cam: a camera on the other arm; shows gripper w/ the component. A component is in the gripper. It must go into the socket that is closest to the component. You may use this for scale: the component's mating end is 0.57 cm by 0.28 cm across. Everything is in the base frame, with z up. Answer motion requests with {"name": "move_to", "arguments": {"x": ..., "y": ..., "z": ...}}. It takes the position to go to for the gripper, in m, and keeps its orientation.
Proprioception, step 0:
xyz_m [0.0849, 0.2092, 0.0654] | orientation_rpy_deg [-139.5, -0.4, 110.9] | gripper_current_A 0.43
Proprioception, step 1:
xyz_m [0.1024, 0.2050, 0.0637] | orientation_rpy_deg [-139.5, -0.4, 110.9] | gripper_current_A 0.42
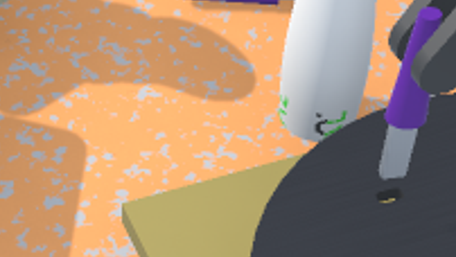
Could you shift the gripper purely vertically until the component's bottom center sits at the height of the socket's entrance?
{"name": "move_to", "arguments": {"x": 0.1024, "y": 0.2050, "z": 0.0525}}
